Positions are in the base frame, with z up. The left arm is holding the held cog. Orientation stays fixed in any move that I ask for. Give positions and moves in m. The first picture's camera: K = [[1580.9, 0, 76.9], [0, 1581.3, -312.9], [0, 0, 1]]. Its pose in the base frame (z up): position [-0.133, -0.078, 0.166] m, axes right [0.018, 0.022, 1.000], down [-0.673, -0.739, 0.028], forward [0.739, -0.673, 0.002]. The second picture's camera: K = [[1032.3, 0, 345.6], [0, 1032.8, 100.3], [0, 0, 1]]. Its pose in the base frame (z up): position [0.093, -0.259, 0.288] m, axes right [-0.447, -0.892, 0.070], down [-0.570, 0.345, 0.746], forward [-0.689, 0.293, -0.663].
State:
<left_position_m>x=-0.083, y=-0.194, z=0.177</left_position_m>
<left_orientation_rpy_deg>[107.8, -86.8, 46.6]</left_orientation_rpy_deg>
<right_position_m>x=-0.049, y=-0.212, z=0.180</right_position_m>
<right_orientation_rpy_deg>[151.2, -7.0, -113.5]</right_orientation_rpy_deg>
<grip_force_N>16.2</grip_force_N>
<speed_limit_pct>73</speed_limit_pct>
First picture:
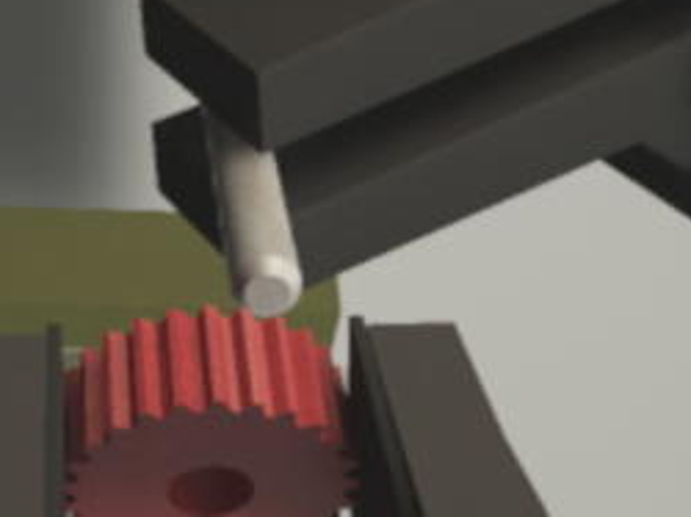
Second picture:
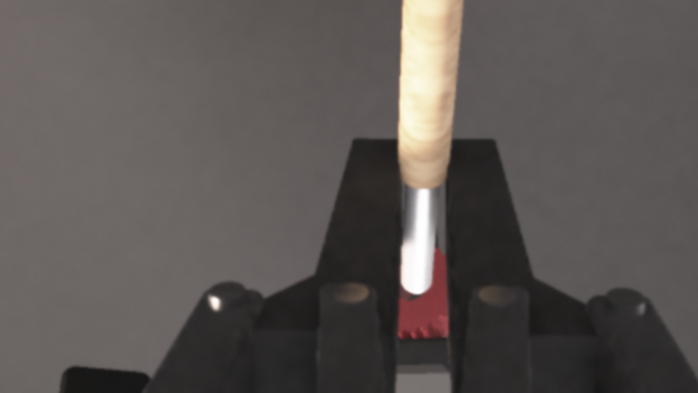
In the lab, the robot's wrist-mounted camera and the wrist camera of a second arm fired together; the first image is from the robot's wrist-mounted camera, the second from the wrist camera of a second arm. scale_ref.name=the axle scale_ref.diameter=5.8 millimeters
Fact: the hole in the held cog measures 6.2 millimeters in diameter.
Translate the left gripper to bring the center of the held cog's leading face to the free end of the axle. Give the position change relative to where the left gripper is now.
x=0.011, y=-0.005, z=0.006
